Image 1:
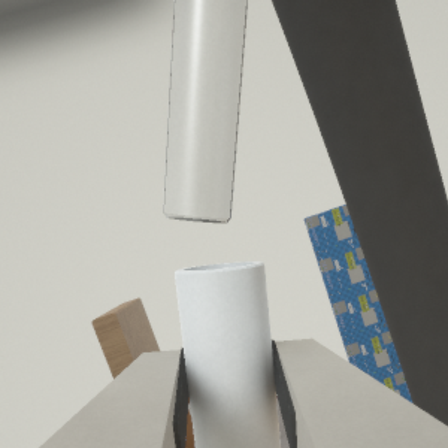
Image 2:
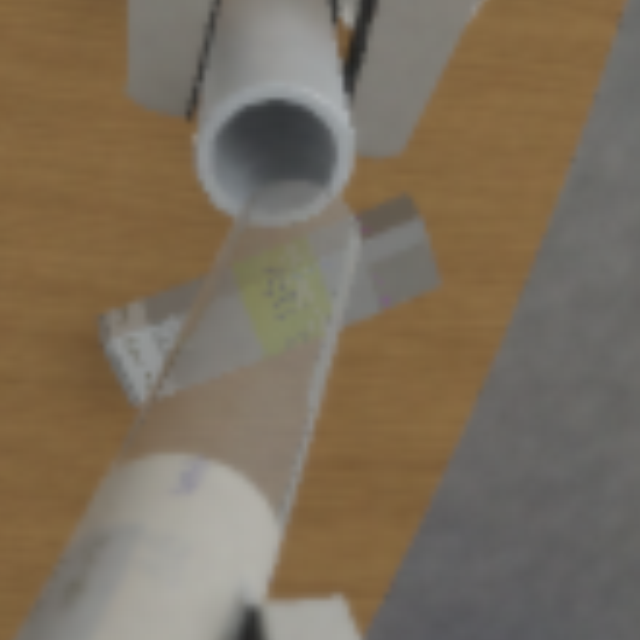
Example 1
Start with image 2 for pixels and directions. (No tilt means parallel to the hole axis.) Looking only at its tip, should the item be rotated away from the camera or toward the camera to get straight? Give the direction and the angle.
Toward the camera, 6°

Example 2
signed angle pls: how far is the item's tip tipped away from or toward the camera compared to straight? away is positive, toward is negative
+6°

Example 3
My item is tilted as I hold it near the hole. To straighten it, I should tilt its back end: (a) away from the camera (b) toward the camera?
a

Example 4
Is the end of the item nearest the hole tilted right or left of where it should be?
right

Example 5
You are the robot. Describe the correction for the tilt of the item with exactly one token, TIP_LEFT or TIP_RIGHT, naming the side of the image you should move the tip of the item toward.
TIP_LEFT

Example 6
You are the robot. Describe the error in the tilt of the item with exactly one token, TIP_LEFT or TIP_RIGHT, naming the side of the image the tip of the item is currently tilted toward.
TIP_RIGHT

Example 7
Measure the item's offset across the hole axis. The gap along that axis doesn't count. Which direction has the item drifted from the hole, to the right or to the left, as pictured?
It has drifted to the right.

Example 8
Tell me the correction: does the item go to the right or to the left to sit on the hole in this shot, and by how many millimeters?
To the left, 2 millimeters

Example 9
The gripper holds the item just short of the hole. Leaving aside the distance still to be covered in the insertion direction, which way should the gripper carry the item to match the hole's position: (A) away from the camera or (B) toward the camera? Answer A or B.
B
